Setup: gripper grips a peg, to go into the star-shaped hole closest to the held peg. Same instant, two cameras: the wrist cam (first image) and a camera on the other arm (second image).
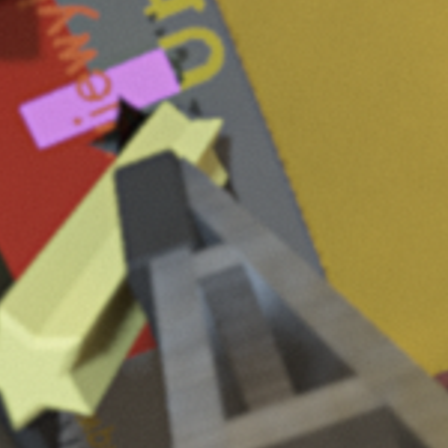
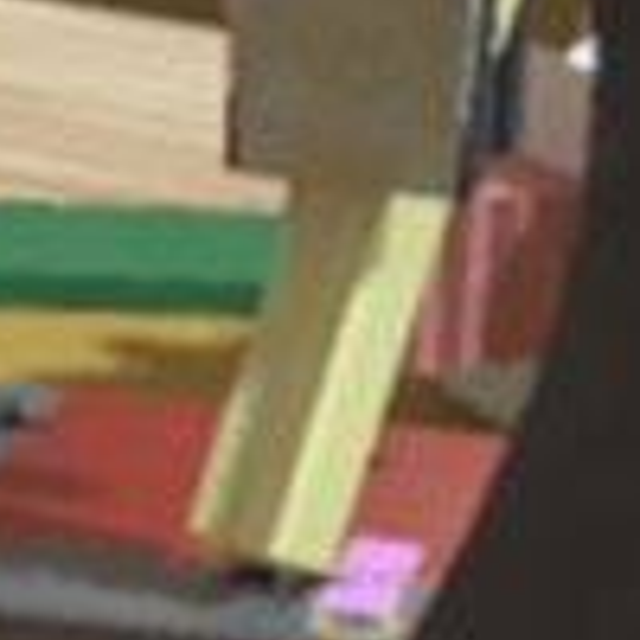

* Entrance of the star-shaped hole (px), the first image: (139, 140)
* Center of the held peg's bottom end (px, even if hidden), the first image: (185, 145)
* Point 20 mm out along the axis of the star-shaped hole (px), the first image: (155, 223)
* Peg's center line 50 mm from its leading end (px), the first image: (40, 354)
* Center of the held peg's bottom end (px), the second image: (252, 555)
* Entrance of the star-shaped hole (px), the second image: (281, 574)
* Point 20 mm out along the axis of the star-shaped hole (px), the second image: (293, 328)
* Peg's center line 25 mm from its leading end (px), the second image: (352, 246)
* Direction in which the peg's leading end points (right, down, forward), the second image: [-0.32, 0.94, 0.13]
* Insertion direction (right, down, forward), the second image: [-0.09, 0.91, 0.41]
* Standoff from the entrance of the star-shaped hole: 3.0 mm
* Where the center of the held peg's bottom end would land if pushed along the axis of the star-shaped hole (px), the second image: (251, 591)
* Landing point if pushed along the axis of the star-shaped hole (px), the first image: (182, 134)
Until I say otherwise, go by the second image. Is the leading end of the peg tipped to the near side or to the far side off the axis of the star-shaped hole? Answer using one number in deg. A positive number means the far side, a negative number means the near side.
-14.7
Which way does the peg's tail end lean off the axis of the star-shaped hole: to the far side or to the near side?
Far side
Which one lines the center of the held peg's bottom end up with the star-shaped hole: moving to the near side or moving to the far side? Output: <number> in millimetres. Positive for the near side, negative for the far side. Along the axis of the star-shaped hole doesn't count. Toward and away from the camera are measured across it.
-4.7
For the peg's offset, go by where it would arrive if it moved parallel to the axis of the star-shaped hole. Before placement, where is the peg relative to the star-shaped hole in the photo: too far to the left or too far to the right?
It's too far to the left.
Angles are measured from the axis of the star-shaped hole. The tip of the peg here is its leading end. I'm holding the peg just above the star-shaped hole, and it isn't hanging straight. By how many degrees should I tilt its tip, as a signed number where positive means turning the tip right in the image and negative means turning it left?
15.1°
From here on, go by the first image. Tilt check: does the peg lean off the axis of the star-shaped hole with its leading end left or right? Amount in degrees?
Right, 18.7°
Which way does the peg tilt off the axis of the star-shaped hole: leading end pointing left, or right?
Right
